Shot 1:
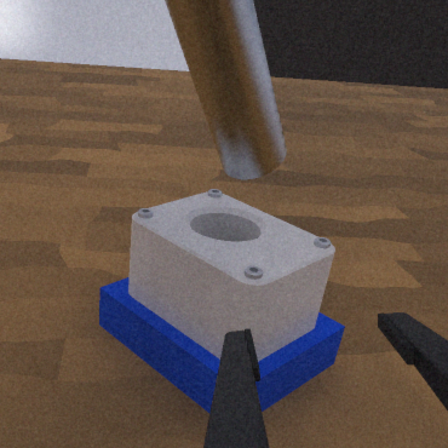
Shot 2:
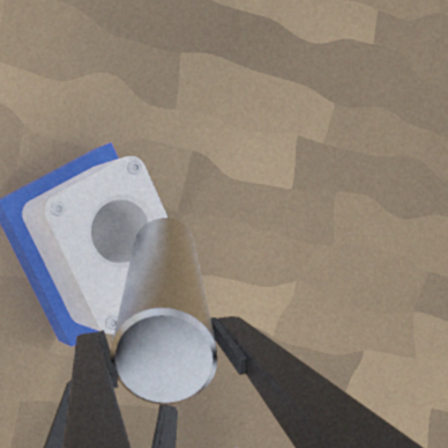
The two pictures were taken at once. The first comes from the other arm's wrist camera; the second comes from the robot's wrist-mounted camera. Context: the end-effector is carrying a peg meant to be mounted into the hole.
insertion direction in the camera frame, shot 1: [-0.07, 0.85, 0.52]
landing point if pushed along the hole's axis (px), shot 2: (132, 245)

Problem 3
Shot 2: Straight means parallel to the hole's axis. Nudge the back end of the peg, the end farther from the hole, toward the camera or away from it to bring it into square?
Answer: Away from it

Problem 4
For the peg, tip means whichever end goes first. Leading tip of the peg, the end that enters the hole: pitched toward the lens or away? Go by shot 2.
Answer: Away

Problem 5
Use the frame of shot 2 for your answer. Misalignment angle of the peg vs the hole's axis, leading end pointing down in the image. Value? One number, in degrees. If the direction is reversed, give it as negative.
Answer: -12

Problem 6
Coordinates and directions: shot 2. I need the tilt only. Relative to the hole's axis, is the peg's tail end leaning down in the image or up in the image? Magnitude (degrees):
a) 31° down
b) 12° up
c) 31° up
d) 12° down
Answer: d

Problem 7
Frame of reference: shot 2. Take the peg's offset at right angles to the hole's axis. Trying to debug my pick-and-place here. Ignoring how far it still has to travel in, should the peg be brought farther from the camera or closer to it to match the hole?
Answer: Closer

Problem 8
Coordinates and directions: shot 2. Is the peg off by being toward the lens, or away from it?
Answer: Away from the lens, 4.4 mm.
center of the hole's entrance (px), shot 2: (122, 231)
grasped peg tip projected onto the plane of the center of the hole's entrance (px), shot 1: (242, 229)
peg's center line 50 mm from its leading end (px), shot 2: (163, 282)
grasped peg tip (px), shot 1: (254, 159)
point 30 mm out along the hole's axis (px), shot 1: (237, 143)
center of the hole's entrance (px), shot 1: (226, 222)
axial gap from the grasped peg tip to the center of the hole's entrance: 26.6 mm
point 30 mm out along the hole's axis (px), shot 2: (157, 230)
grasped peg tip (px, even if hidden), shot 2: (163, 246)
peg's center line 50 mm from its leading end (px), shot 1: (215, 21)

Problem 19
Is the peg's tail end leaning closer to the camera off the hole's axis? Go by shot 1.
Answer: yes

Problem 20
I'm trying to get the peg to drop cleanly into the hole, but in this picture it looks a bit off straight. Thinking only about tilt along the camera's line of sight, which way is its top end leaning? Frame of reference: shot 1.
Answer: Toward the camera
